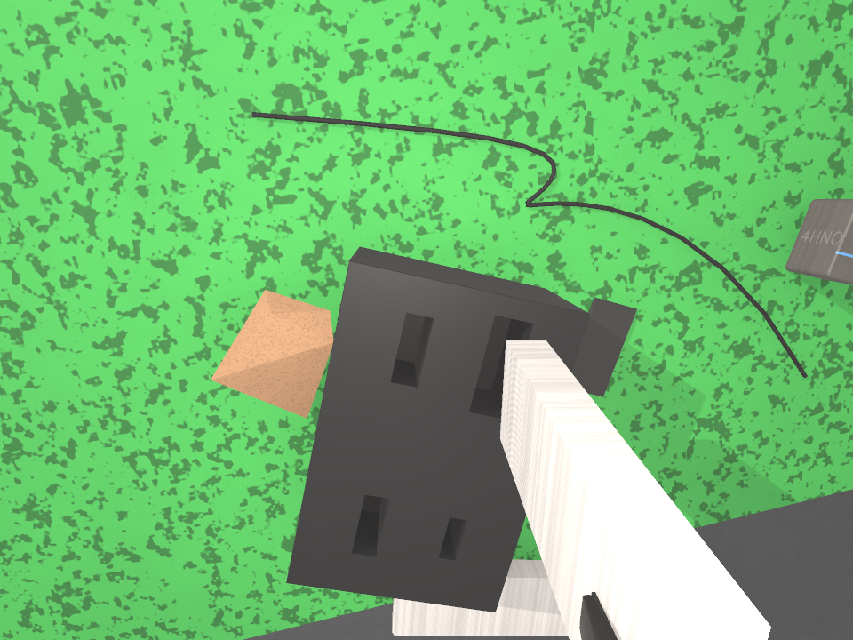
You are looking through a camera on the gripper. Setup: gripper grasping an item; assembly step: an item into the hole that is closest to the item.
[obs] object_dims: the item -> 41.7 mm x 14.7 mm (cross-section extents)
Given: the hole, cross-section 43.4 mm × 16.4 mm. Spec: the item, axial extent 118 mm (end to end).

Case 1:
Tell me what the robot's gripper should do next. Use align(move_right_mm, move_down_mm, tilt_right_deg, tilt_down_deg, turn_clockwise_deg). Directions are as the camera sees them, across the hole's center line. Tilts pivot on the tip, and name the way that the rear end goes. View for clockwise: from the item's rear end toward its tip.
align(-4.5, -2.5, 1, -5, 13)

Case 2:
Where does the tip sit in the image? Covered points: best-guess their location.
(521, 388)

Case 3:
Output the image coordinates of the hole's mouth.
(500, 368)

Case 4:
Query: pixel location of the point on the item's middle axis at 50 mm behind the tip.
(561, 467)

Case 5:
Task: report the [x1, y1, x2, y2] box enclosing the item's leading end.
[502, 341, 540, 433]

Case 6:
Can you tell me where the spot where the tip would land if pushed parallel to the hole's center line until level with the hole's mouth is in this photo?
(511, 374)

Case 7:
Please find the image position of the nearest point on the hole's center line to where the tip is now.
(509, 383)
